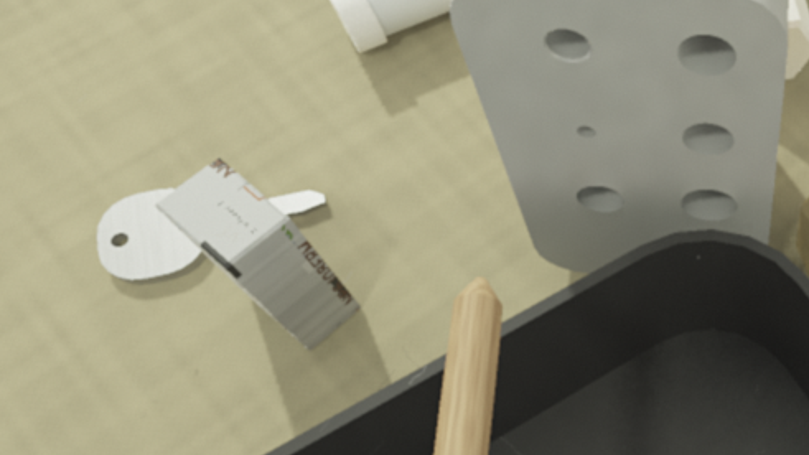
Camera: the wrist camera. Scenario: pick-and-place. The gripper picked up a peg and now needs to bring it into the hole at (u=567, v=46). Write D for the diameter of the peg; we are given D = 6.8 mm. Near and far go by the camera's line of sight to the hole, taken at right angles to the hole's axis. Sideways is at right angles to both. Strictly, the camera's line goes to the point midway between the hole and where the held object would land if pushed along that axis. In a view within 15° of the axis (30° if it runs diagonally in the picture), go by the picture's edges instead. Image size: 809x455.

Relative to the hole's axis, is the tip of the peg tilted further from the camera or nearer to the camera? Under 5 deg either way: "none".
none
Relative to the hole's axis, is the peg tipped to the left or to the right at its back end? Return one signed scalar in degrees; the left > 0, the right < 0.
-2
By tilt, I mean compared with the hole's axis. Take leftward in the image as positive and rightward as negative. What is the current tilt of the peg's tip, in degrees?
2°
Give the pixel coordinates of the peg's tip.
(481, 279)
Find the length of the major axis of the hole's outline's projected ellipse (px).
45
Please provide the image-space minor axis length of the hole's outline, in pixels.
29
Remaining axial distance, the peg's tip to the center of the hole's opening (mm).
44 mm
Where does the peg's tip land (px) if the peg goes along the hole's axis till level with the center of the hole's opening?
(517, 42)
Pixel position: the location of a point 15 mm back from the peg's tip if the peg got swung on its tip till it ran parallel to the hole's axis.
(467, 374)
